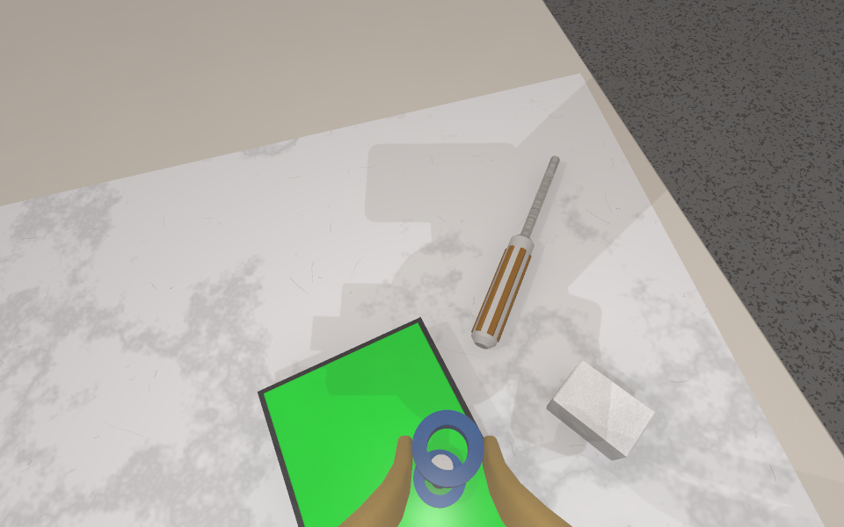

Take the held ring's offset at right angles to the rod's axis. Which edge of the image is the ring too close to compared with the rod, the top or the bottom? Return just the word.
top
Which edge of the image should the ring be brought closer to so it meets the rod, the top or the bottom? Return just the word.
bottom
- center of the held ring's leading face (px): (447, 449)
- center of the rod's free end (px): (441, 466)
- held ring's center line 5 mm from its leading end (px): (447, 447)
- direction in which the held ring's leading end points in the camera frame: [0.02, 0.49, 0.87]
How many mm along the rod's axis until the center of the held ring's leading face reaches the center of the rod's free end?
Can't tell exactly from nearly end-on: about 1 to 18 mm. A side view would settle it.
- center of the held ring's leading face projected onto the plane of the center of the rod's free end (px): (446, 453)
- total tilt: 0 deg
